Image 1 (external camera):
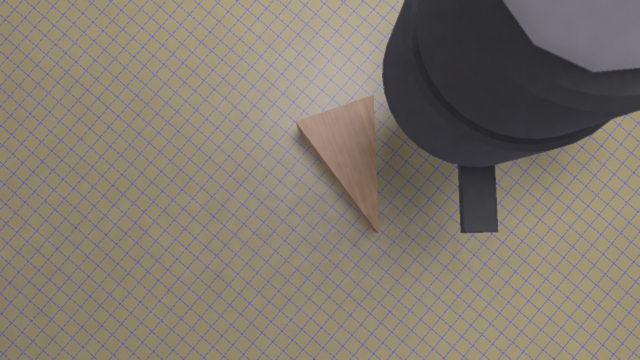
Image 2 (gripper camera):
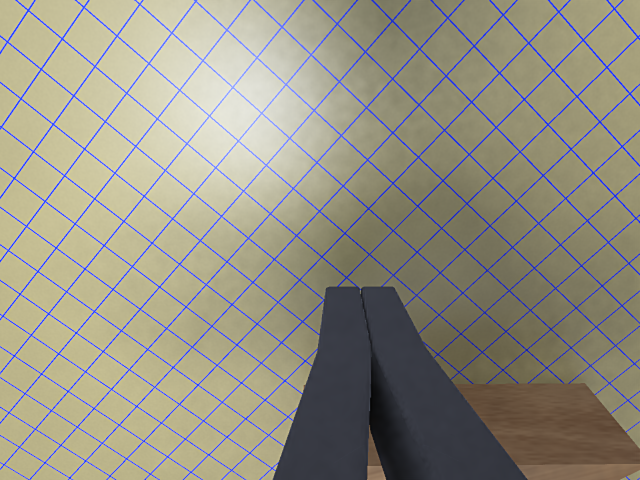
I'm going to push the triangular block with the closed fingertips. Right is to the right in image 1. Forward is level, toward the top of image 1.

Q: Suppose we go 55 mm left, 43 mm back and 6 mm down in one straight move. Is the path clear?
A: No.
